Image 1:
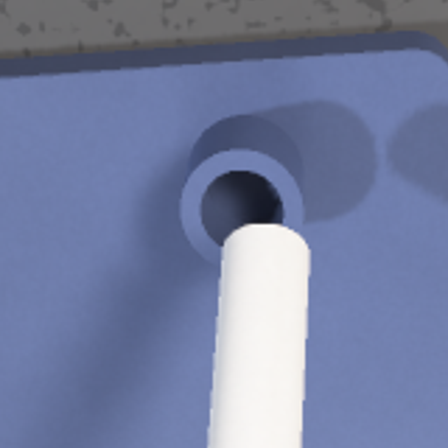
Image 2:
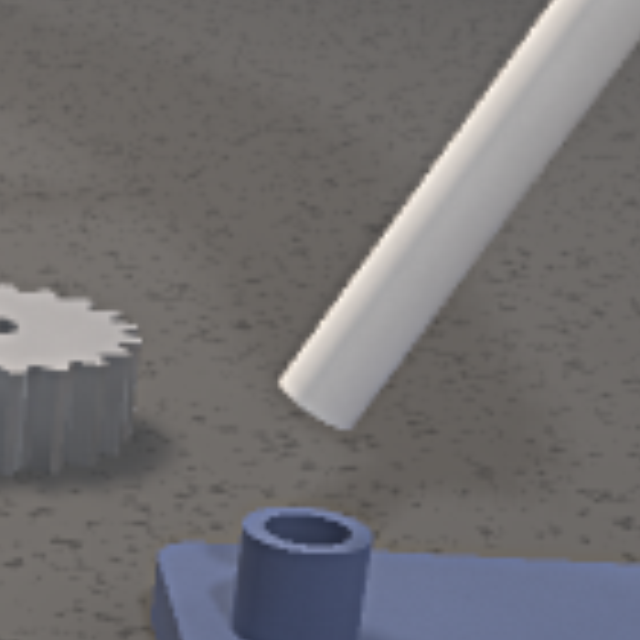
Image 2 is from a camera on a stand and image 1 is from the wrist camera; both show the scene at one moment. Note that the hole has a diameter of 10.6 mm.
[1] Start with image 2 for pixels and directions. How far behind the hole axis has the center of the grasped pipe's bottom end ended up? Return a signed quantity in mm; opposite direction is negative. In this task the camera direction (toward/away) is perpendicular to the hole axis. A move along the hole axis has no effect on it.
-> 3

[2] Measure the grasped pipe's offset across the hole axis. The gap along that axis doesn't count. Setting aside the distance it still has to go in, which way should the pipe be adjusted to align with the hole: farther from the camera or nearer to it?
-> Nearer

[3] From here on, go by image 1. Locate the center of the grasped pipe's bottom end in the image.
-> (266, 254)

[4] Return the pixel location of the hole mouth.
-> (242, 212)

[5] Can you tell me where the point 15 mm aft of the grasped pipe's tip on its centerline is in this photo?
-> (259, 359)

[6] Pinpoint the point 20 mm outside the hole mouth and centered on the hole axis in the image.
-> (235, 276)

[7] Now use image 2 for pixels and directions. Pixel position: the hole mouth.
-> (307, 529)

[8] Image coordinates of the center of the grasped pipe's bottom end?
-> (315, 404)

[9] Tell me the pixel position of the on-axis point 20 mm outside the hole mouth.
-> (329, 372)

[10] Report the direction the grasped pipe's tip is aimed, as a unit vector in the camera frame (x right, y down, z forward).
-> [-0.49, 0.76, 0.42]

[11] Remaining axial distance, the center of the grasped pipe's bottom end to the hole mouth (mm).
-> 15 mm

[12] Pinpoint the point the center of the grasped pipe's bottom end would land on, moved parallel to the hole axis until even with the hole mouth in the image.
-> (300, 519)

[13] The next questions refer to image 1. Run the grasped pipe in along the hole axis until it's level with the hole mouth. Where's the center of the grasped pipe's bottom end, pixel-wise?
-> (269, 207)

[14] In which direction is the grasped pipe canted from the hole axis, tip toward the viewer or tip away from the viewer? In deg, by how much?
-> 27 degrees toward

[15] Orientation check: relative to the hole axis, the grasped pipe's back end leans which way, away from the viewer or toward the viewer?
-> Away
